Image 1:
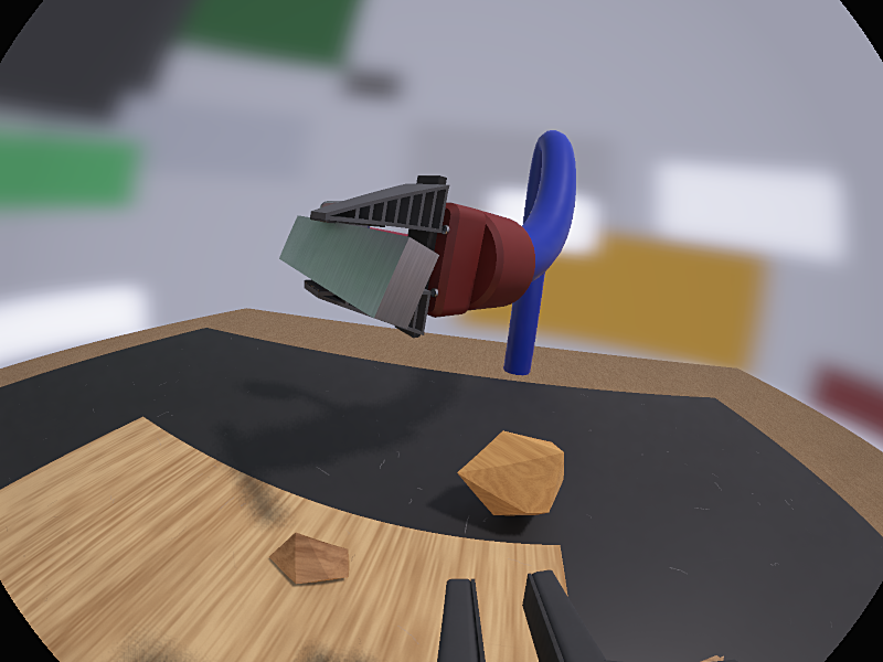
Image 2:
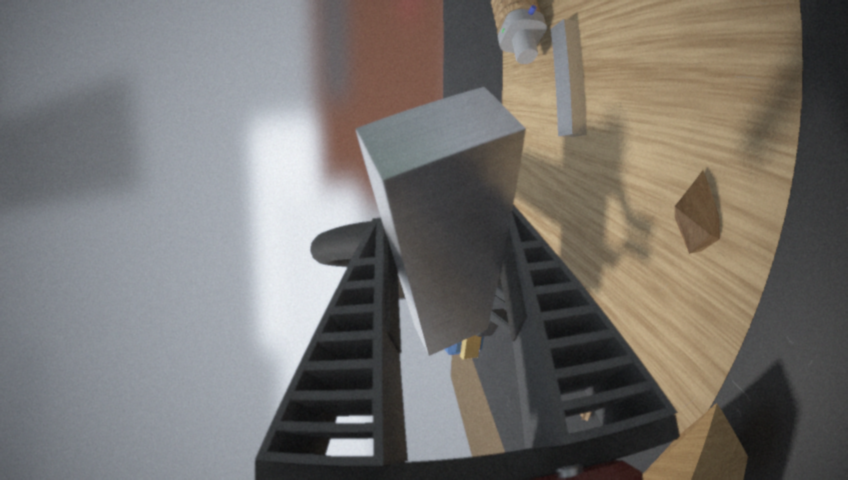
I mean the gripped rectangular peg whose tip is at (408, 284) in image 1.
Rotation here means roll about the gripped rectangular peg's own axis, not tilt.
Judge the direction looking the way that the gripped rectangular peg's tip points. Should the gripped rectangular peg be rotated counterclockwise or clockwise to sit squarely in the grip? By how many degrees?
clockwise, 20°
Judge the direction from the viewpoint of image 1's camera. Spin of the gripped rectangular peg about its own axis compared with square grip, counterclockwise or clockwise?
clockwise
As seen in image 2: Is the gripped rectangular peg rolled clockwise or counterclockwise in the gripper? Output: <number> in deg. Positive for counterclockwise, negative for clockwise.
+20
